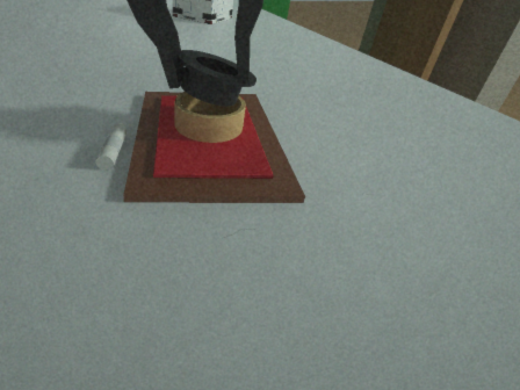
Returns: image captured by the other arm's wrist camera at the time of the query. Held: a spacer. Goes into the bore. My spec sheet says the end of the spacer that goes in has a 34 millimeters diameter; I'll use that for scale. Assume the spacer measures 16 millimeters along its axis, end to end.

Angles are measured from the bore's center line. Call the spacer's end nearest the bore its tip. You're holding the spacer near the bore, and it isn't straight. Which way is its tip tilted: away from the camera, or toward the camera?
toward
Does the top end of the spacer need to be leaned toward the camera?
Yes
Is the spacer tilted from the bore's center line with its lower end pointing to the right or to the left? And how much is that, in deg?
left, 14°
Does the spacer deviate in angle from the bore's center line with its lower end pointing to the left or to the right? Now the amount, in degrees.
left, 14°
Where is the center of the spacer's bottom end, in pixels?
(208, 92)
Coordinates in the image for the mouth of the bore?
(210, 101)
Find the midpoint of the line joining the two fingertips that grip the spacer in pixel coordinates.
(210, 76)
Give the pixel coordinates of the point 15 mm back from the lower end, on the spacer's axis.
(216, 67)
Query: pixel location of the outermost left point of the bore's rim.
(181, 99)
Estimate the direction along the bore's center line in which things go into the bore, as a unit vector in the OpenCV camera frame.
[-0.05, 0.85, 0.53]
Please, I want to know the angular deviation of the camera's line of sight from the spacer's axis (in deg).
72°
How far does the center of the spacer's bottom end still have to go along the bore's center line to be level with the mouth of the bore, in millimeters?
5.9 mm
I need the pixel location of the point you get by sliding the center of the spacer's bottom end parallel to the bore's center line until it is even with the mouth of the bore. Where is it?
(207, 101)
